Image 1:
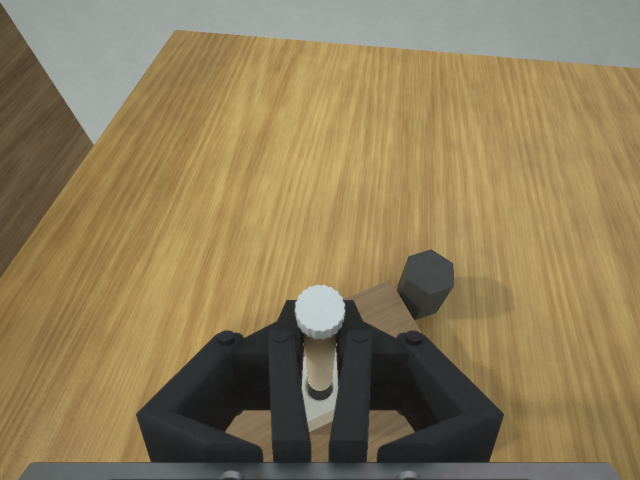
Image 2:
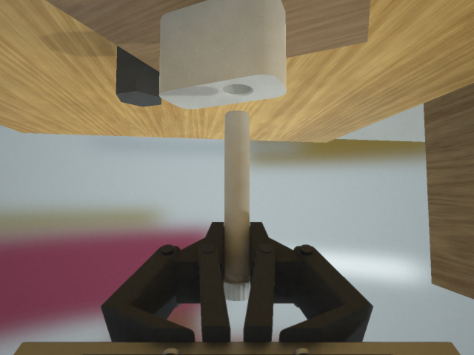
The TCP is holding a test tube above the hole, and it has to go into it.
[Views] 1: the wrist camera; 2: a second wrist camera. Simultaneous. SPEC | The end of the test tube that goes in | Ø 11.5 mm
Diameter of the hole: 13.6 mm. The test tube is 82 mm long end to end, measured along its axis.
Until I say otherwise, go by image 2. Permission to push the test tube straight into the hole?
Yes. It's lined up and straight, so slide it straight in.
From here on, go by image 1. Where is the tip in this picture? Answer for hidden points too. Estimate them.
(319, 378)
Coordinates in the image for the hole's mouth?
(319, 385)
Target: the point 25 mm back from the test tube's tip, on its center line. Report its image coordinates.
(319, 363)
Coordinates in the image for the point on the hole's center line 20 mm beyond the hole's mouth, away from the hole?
(319, 374)
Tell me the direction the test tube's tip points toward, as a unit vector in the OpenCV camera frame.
[0.00, 0.56, 0.83]
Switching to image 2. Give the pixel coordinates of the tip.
(237, 113)
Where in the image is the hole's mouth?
(237, 90)
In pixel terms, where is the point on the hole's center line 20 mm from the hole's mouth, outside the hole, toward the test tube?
(237, 133)
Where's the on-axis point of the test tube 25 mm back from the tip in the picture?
(237, 167)
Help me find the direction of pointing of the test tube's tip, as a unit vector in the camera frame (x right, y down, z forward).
[0.00, -1.00, 0.07]
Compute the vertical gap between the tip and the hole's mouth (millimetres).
11
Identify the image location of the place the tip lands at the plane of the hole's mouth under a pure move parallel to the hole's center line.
(237, 91)
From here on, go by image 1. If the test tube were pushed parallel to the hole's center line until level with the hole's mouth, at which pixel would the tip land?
(319, 383)
